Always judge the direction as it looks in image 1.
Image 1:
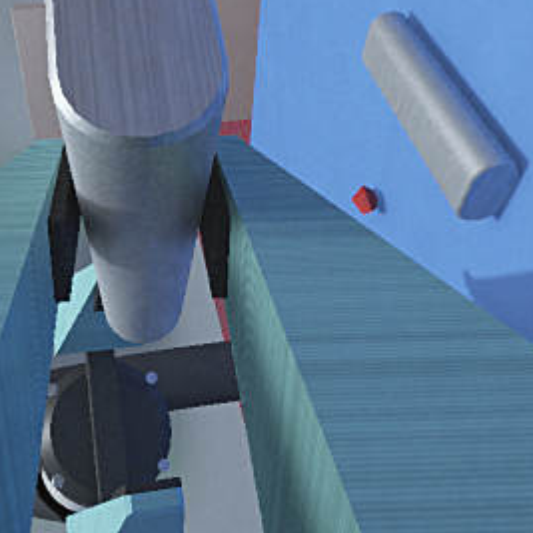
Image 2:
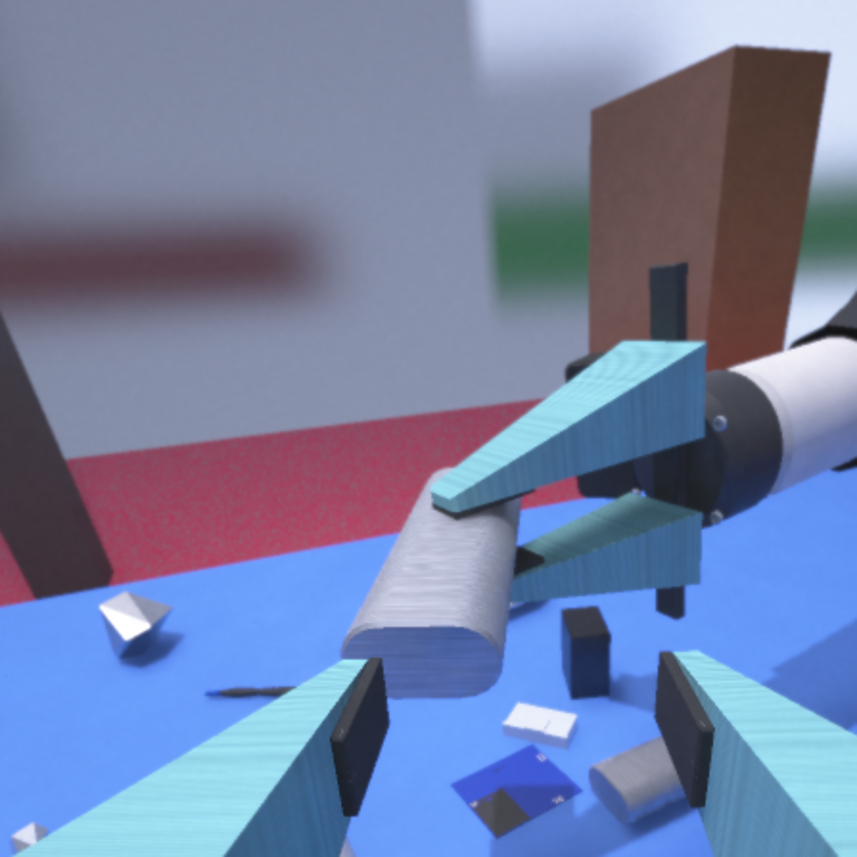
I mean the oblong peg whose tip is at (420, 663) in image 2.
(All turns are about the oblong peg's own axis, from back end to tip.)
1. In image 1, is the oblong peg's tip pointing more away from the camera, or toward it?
Away
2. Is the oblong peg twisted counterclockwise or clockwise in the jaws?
Counterclockwise
